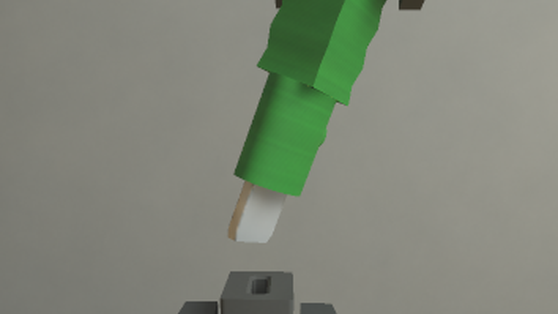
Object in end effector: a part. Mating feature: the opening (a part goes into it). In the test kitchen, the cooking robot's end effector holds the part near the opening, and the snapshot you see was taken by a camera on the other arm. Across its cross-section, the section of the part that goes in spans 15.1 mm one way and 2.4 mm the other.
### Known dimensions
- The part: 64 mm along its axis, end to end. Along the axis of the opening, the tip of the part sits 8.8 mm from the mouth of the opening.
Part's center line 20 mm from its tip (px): [283, 143]
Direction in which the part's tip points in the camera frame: [-0.35, 0.89, 0.28]
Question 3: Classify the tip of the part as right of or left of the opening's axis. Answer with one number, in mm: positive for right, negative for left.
-2.4
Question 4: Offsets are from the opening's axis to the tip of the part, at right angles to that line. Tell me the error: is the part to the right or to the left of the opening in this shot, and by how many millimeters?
To the left, 2.4 millimeters
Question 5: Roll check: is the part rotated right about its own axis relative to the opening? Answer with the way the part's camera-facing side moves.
No
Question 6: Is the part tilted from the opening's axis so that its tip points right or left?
Left
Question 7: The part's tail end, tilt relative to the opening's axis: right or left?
Right
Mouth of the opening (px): [259, 284]
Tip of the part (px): [247, 240]
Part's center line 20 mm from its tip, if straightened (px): [248, 136]
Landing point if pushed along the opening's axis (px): [247, 283]
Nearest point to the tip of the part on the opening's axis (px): [259, 241]
